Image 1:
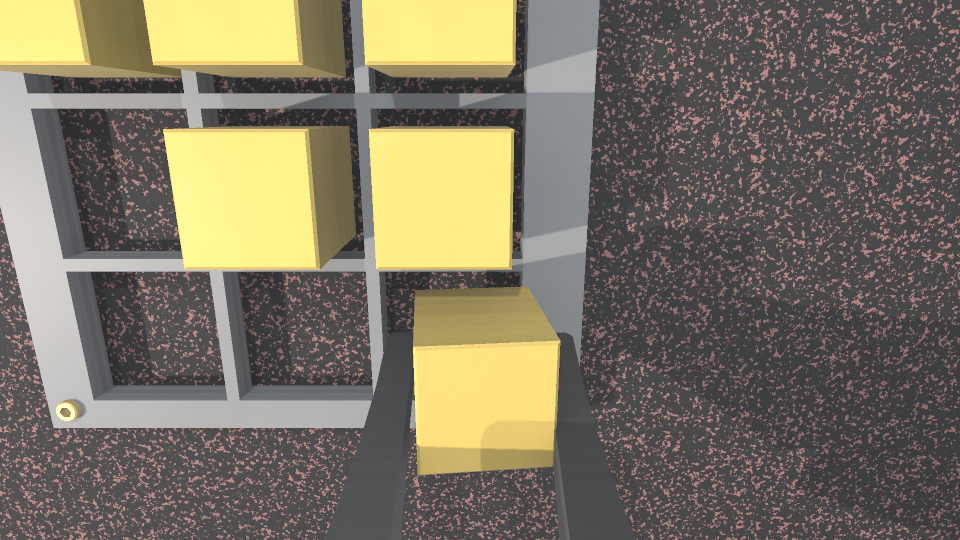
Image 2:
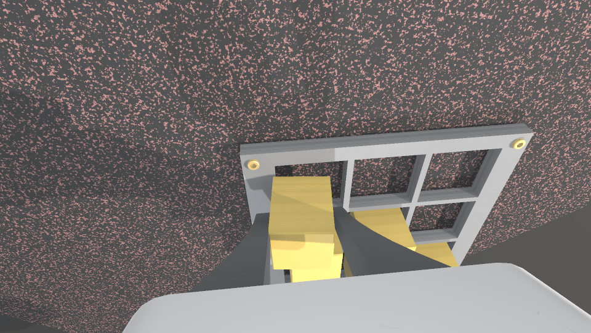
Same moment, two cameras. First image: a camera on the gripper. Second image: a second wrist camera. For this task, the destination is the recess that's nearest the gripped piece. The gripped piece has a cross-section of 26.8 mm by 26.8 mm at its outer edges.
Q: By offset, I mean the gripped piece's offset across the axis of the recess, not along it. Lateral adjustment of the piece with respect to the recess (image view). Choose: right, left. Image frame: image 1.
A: Left

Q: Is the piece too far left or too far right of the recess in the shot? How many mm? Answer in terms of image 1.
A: Right, 5.0 mm

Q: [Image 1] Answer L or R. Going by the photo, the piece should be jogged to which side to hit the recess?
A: L

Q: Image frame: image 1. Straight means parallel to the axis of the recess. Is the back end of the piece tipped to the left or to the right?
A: right

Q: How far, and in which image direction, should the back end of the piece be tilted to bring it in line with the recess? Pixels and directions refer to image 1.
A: 6° to the left

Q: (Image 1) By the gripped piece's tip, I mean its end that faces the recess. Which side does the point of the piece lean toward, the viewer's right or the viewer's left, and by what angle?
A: The viewer's left, 6°

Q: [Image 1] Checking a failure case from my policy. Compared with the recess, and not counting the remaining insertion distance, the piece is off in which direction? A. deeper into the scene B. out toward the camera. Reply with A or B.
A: B

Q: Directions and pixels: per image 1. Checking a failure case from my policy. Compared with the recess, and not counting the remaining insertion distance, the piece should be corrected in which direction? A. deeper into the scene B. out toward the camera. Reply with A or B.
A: A

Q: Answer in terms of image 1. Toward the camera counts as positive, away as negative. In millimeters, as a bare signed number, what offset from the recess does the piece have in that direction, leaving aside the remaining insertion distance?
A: 1.3
